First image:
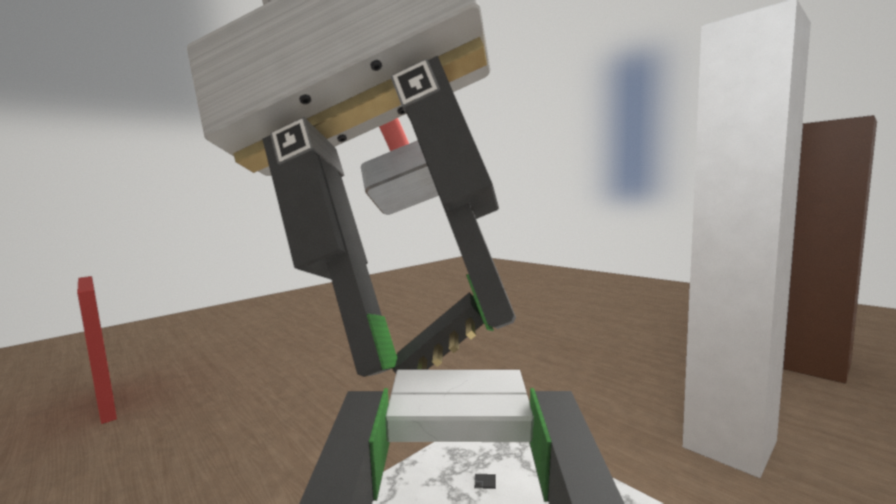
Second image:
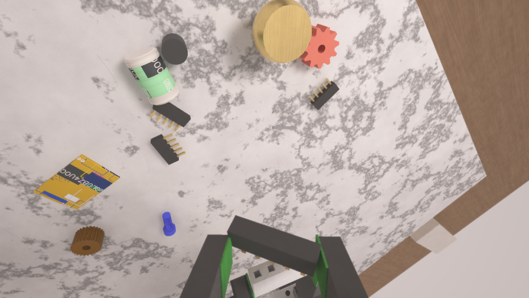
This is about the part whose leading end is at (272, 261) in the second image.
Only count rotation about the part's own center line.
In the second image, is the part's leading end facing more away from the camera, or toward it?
Away

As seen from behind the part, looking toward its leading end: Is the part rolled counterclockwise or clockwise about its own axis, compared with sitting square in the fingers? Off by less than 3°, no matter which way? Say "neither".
Clockwise

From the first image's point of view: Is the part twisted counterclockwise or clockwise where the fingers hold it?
Counterclockwise

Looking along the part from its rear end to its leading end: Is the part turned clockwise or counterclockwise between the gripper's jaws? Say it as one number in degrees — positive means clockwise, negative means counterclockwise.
19
